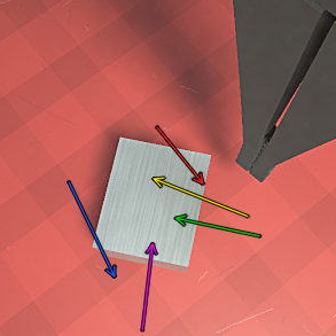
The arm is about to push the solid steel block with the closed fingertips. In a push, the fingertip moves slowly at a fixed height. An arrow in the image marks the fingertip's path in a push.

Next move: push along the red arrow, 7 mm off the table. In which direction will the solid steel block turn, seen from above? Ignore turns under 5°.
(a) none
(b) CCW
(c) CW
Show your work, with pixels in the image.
The push goes from [157, 127] to [202, 183].
In the image, it goes mostly down.
The center of mass is at [154, 208]. Projected to the push's height, it's at [155, 212].
The push's line passes right of the center of mass.
Pushing down, right of the center of mass, turns it clockwise.
Answer: c
